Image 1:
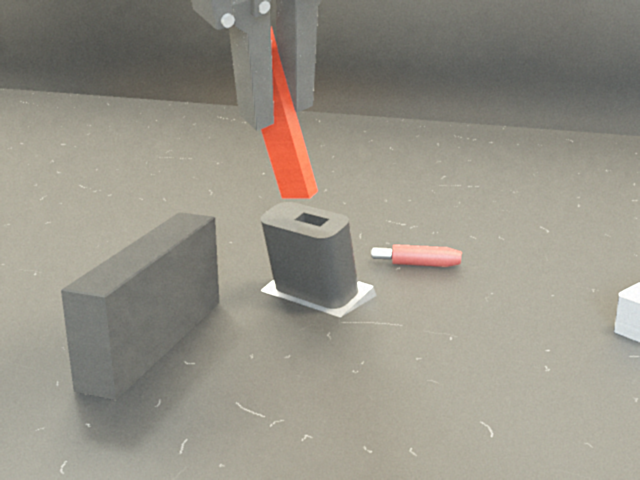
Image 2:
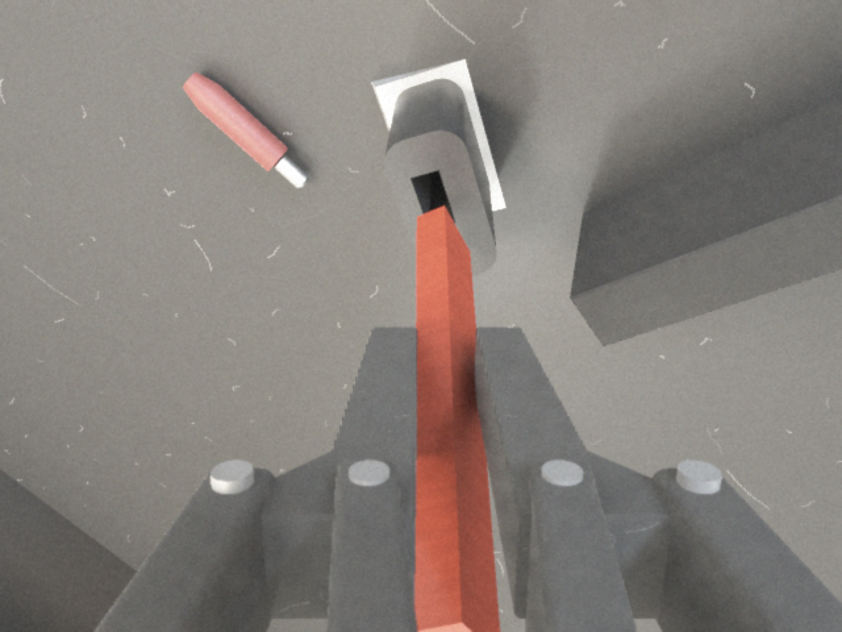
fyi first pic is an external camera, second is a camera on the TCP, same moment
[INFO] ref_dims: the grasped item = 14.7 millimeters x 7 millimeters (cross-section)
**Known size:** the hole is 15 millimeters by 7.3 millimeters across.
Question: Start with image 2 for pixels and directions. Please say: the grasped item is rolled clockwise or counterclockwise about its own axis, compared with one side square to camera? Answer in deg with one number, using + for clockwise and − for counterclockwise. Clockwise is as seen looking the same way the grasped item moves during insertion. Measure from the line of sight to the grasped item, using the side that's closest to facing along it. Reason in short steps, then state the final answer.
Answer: Across its tip, its midline runs from (430, 239) to (457, 229)
Square to the camera, that would run from (429, 235) to (459, 234)
So it's rolled about 23° counterclockwise
Answer: -23
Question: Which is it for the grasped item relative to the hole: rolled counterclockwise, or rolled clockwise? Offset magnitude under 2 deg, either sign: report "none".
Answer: counterclockwise
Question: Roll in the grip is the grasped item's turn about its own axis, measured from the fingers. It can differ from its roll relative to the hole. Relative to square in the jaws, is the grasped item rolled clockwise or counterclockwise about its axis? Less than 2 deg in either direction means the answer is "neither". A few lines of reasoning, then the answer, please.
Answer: Across its tip, its midline runs from (430, 239) to (457, 229)
Square in the fingers, that would run from (429, 234) to (459, 234)
So it's rolled about 26° counterclockwise
Answer: counterclockwise
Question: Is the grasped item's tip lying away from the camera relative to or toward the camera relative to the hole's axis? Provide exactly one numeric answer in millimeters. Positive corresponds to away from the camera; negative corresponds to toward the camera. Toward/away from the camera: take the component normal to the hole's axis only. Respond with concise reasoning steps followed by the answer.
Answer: Image 2: tip at (444, 234), hole at (433, 200)
Image 1: tip at (299, 194), hole at (311, 219)
Let g be the gap along the axis, d the offset away from image 2's camera, and s the offset to the right in image 2
s ≈ 2.8 mm
In image 2 it looks 7.7 mm out along the axis: 0.45 g + 0.89 d - 0.02 s = 7.7
In image 1 it looks 11.5 mm out along the axis: 0.87 g + 0.44 d - 0.24 s = 11.5
Solving: g = 12.9 mm, d = 2.2 mm
Answer: 2.2
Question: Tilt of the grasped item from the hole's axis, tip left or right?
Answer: left
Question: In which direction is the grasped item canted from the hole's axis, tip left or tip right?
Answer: left
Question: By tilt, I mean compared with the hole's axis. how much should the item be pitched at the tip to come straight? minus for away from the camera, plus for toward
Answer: -8°
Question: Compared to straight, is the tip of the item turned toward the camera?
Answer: Yes
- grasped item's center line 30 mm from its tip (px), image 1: (281, 131)
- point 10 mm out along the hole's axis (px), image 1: (308, 200)
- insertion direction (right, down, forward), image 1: [0.14, 0.84, 0.52]
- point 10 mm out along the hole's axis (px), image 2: (432, 220)
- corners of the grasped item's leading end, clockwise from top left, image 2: (416, 217), (444, 206), (470, 251), (443, 261)
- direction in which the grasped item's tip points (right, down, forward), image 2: [0.00, -0.70, 0.71]
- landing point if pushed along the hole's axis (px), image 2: (444, 208)
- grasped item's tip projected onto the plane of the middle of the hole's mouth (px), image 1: (304, 220)
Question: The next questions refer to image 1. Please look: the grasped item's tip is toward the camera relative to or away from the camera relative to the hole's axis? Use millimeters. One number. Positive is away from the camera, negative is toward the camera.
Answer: 0.4
